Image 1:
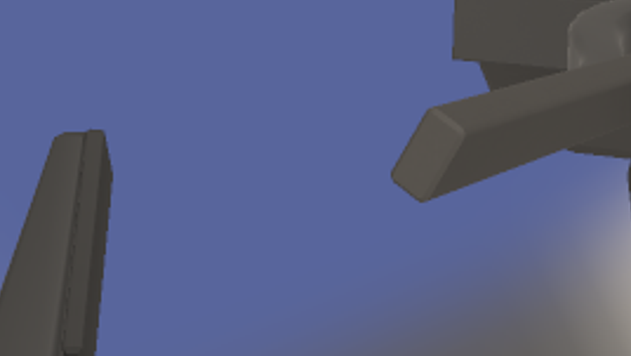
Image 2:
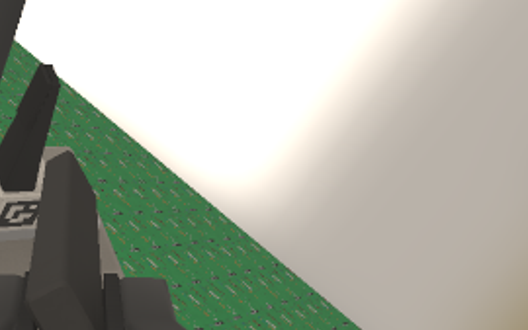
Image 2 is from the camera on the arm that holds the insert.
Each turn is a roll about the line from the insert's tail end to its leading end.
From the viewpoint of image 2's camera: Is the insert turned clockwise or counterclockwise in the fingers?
counterclockwise
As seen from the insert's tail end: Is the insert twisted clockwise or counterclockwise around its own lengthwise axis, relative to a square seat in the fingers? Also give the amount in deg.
counterclockwise, 29 deg
